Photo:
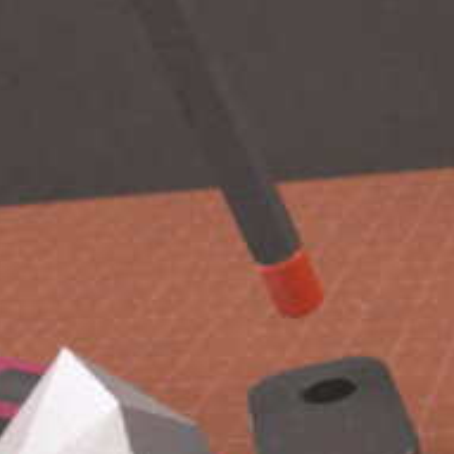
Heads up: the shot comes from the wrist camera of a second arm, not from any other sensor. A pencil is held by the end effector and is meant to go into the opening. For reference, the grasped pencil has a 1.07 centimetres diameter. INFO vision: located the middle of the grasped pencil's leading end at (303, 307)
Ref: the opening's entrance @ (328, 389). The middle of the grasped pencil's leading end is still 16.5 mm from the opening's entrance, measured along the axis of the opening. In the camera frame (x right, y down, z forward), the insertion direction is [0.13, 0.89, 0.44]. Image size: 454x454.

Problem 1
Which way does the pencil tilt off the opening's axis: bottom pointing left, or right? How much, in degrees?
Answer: 11° right
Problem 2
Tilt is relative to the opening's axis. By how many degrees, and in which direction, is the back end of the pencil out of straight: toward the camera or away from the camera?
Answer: 3°, toward the camera
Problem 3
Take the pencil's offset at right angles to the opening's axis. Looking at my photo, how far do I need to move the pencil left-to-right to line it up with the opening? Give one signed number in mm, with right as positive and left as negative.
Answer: +1.5 mm
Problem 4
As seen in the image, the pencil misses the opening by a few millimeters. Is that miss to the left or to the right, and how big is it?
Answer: To the left, 1.5 mm
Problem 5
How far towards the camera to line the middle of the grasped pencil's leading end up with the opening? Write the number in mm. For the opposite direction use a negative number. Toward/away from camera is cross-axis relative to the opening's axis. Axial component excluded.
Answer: 8.9
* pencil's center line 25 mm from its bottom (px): (257, 206)
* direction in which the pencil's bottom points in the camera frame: [0.30, 0.81, 0.50]
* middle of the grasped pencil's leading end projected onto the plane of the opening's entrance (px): (318, 374)
